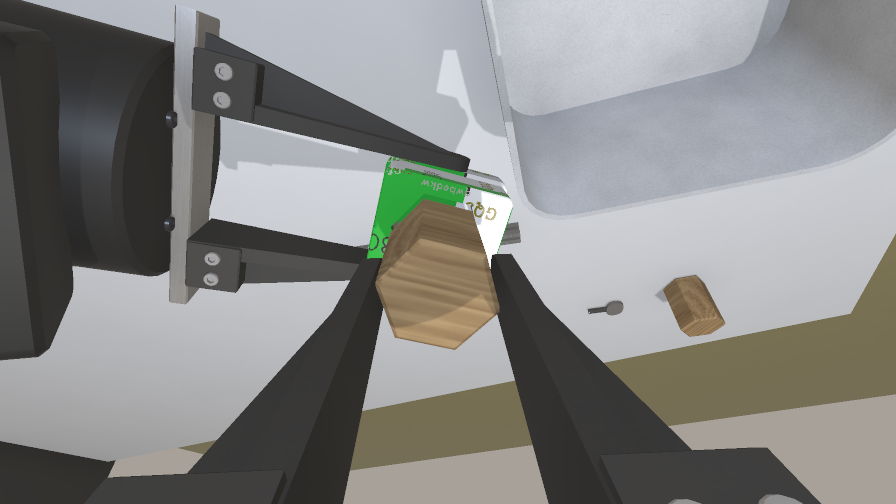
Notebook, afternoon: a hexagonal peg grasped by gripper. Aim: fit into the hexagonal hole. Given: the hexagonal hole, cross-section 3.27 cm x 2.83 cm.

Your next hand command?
It's lined up and straight, so slide it straight in.

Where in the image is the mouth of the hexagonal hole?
(437, 238)

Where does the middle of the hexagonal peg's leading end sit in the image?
(437, 242)

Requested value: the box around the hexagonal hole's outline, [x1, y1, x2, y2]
[392, 195, 481, 278]

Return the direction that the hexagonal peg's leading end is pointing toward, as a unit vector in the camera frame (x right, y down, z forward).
[-0.03, -0.37, 0.93]

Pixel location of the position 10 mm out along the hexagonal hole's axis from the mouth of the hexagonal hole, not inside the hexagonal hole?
(437, 248)

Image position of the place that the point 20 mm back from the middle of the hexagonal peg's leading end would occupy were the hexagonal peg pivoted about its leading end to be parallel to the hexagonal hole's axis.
(437, 266)

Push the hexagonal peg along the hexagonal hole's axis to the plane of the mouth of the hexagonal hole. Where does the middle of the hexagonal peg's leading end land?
(437, 238)
